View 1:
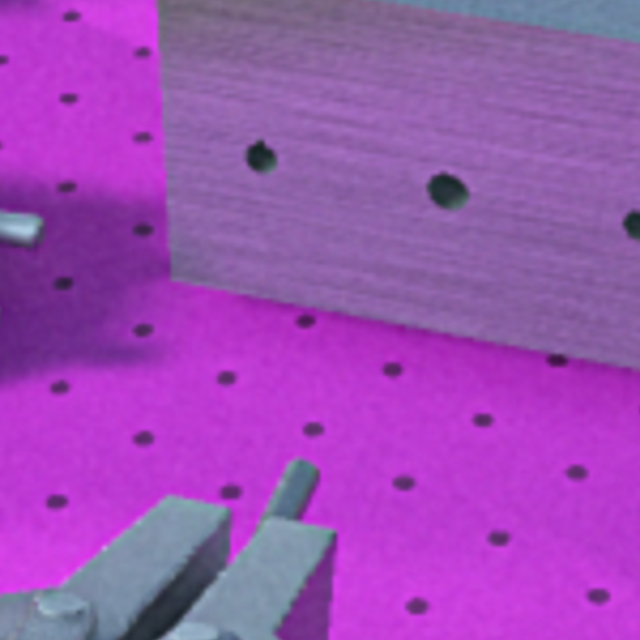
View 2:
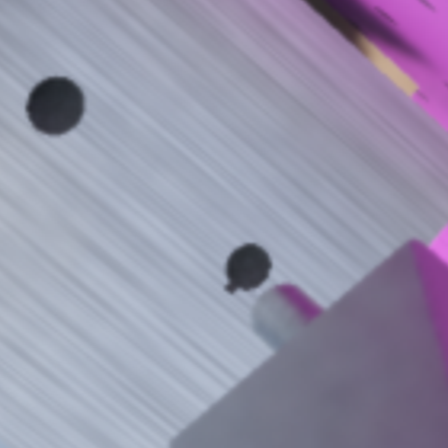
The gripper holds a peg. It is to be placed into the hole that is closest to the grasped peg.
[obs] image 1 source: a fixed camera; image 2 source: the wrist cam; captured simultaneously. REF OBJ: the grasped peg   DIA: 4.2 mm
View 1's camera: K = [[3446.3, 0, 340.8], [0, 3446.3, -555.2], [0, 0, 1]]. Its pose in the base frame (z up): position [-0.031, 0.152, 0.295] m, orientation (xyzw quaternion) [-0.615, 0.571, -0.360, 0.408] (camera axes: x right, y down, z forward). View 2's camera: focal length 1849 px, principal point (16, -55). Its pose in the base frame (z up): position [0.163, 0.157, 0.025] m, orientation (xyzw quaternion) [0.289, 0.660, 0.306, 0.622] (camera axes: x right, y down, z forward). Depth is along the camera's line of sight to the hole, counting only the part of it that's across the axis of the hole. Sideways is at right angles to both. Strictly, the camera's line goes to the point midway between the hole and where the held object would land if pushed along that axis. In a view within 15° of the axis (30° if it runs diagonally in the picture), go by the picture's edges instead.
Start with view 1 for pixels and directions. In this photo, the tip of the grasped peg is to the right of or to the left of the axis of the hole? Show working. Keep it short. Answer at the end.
Tip at (303, 473), hole at (448, 191)
Gap along the axis ≈ 55.7 mm
Pushed straight in, it lands at (443, 189)
Its miss has a component of 5.4 px to the left
Scale that way ≈ 7.87 px/mm
Offset = 5.4 / 7.87 = 0.7 mm
Answer: left
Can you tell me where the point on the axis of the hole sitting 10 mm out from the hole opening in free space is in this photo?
(425, 238)
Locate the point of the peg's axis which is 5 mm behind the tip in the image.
(289, 502)
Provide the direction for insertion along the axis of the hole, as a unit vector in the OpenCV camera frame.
[0.31, -0.39, 0.86]
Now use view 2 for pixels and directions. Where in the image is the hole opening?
(55, 105)
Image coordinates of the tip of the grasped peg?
(282, 315)
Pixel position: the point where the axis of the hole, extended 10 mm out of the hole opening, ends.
(84, 132)
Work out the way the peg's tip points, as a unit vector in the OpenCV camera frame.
[-0.23, -0.14, 0.96]
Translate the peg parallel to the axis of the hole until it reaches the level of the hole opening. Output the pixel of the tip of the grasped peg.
(59, 111)
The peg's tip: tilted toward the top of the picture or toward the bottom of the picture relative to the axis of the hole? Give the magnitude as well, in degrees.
Can't tell exactly from this view: somewhere between 17 degrees up and 22 degrees down. A closer look or another angle would help.
